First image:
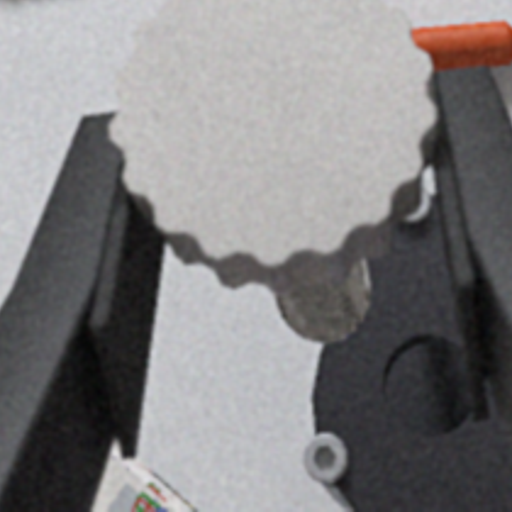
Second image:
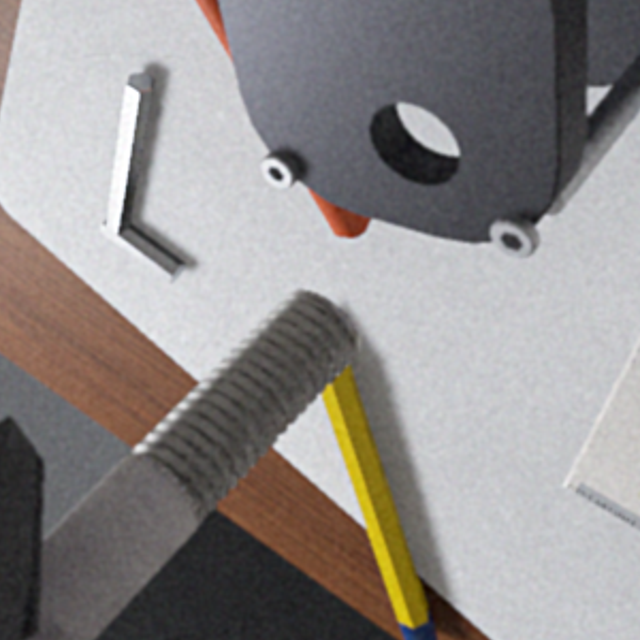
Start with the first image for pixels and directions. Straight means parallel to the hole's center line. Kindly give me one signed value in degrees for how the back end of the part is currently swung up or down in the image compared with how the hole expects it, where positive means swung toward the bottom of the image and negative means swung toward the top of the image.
-2°
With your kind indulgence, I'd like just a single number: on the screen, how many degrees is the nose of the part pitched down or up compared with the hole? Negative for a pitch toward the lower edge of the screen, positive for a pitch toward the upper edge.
-2°
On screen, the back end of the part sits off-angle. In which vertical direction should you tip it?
Down
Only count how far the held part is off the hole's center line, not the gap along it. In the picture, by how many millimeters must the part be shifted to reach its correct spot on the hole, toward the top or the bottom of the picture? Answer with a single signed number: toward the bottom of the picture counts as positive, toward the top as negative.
+7 mm
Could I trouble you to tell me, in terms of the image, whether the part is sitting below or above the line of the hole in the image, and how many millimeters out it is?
Above, 7 mm
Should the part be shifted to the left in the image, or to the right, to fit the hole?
It should be shifted to the right.
